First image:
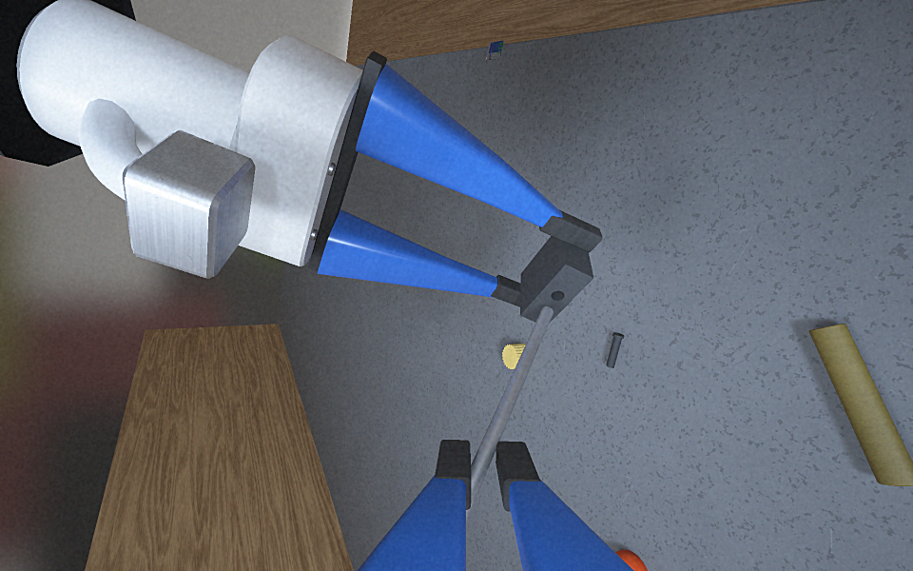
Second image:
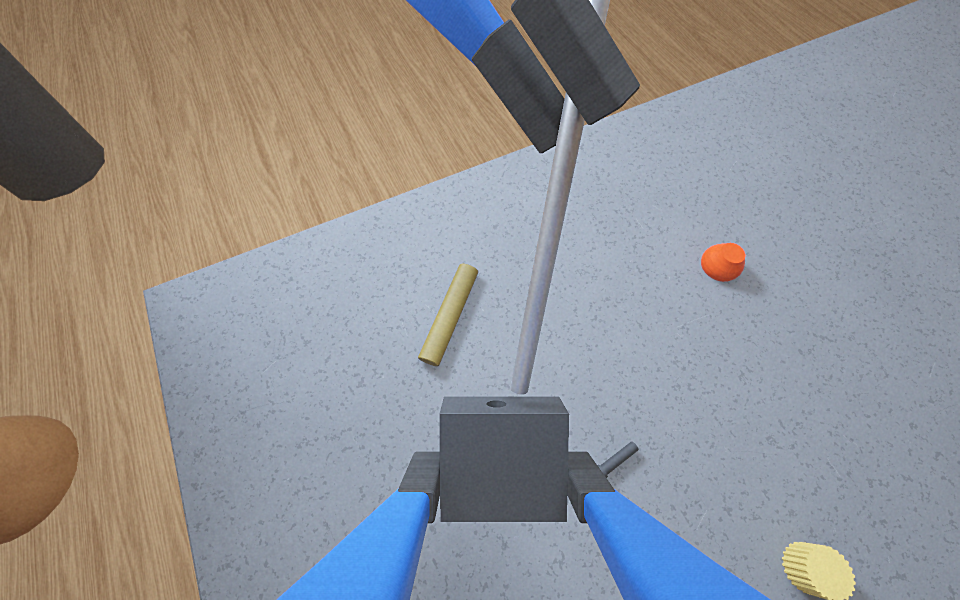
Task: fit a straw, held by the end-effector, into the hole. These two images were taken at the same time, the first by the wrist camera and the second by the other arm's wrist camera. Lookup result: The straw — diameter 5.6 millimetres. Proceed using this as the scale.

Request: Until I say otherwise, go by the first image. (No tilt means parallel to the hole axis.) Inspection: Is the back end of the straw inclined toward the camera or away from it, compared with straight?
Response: The back end is inclined 4.2° toward the camera.

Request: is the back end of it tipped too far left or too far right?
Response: left

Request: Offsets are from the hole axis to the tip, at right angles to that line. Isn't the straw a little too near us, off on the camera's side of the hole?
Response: No

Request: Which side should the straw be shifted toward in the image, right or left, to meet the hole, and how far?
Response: Right, 5.3 mm
